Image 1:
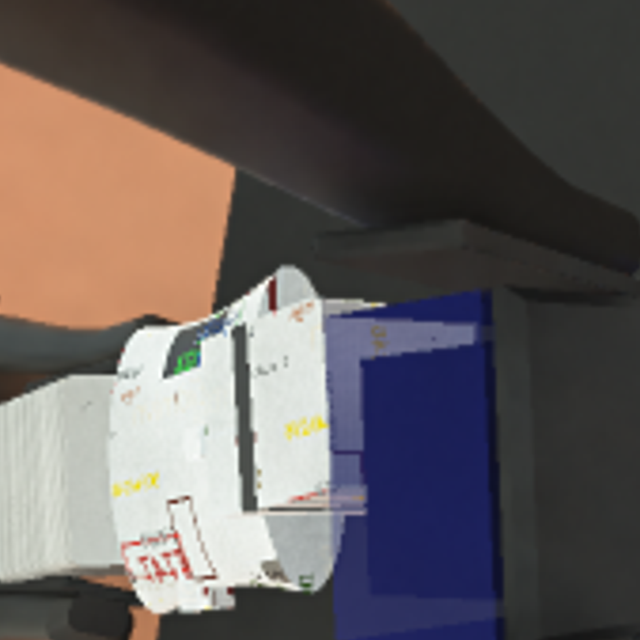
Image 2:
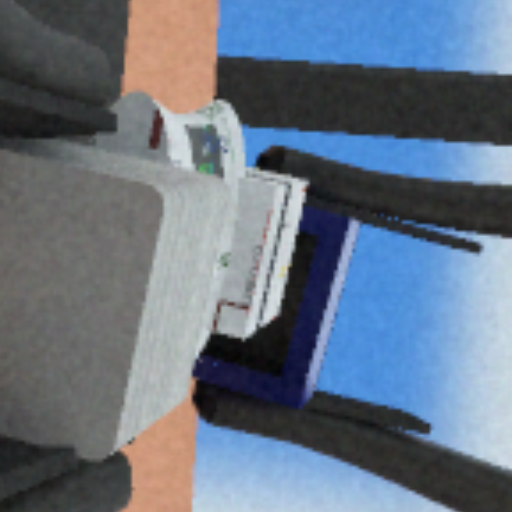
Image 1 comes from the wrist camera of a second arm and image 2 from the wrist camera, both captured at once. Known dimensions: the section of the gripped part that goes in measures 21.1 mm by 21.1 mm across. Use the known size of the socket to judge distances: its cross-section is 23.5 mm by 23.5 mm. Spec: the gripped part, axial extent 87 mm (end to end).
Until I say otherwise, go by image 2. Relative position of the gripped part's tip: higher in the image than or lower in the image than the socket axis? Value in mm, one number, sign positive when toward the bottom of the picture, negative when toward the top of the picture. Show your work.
Leading end at x=227, y=232, socket at x=230, y=287
Gap along the axis ≈ 9.7 mm
Pushed straight in, it lands at x=237, y=233
Its miss has a component of 53.9 px toward the top of the picture
Scale that way ≈ 6.21 px/mm
Offset = 53.9 / 6.21 = 8.7 mm
So: -8.7

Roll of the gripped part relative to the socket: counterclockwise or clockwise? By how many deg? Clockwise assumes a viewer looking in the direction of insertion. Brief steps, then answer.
Across its leading end, its midline runs from x=214, y=295 to x=241, y=168
Matched to the socket, that would run from x=212, y=294 to x=243, y=169
So it's rolled about 2° counterclockwise
So: counterclockwise, 2 degrees

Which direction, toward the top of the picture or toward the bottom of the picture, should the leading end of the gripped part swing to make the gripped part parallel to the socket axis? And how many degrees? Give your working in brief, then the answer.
Leading end at x=227, y=232
50 mm back along its center line: x=133, y=261
If it were straight, that would be at x=161, y=223
The difference has a component of 37.5 px toward the bottom of the picture
At about 8.48 px/mm, that's 37.5 / 8.48 = 4.4 mm
Its rear end leans asin(4.4 / 50) = 5° that way, so its leading end points toward the top of the picture
So: down, 5 degrees

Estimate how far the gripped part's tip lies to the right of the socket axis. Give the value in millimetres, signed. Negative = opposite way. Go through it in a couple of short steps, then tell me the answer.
Leading end at x=227, y=232, socket at x=230, y=287
Gap along the axis ≈ 9.7 mm
Pushed straight in, it lands at x=237, y=233
Its miss has a component of 7.3 px right
Scale that way ≈ 6.14 px/mm
Offset = 7.3 / 6.14 = 1.2 mm
So: 1.2

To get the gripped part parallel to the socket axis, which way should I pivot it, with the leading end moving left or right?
left

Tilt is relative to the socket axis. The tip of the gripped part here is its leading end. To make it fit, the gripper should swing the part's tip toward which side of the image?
Left

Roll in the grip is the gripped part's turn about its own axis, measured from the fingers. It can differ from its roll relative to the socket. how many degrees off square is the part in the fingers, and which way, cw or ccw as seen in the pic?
17° cw

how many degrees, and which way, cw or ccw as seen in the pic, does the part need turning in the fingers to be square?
17° ccw
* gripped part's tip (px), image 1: x=407, y=396
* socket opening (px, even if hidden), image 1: x=458, y=472
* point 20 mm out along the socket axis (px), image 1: x=346, y=477
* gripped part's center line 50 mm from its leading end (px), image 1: x=192, y=458
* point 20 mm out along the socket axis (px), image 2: x=208, y=290
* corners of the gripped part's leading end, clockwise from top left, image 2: x=179, y=154, x=305, y=183, x=276, y=310, x=153, y=279
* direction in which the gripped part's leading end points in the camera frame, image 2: [0.25, -0.09, 0.96]
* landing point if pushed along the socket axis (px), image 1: x=463, y=390
